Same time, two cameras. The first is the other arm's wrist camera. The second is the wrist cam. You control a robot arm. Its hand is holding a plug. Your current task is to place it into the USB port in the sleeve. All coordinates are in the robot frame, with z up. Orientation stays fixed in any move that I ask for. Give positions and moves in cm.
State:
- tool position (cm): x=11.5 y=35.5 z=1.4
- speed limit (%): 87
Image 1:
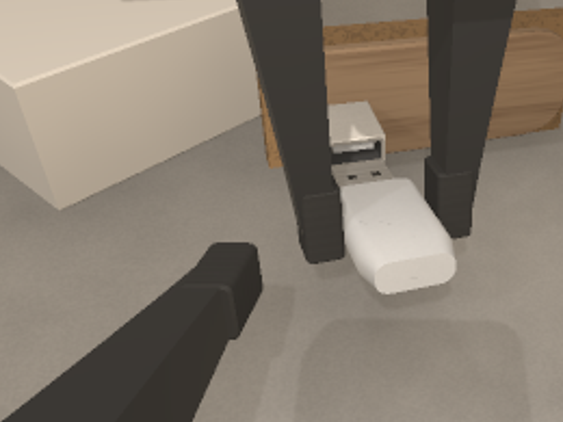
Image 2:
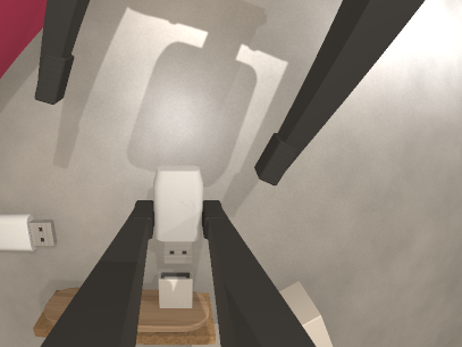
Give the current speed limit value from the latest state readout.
87%
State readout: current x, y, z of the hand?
x=11.5 y=35.5 z=1.4
